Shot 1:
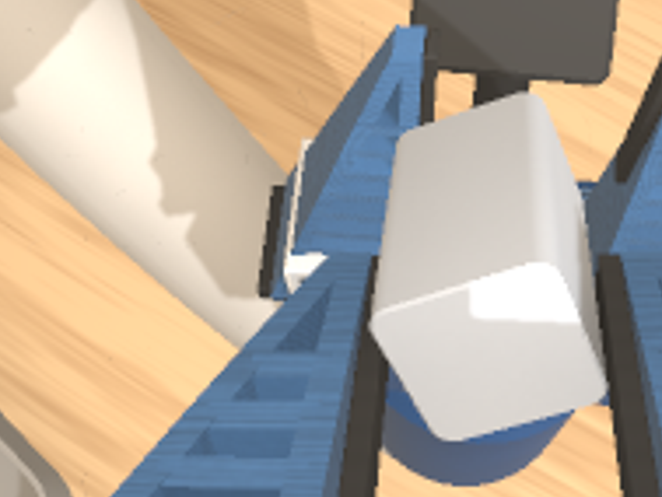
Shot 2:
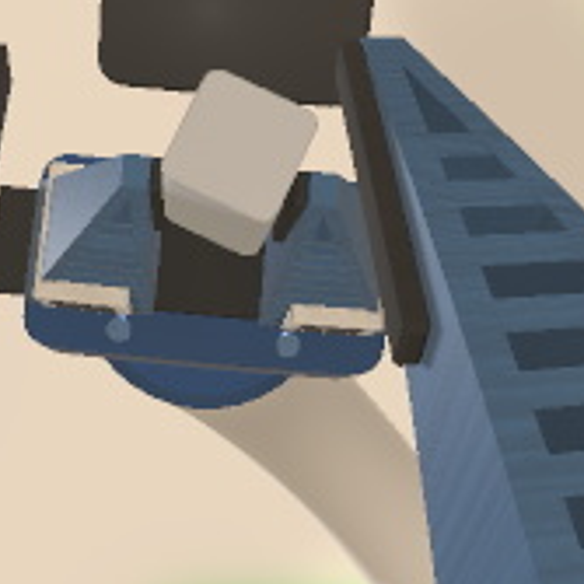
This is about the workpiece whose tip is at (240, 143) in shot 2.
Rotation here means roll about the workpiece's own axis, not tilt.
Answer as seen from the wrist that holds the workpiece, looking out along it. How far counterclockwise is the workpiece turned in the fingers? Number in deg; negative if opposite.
20
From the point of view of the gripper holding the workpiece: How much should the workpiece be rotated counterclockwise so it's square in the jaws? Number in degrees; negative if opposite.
-20
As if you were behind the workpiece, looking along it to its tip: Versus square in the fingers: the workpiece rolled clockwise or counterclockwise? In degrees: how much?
counterclockwise, 20°
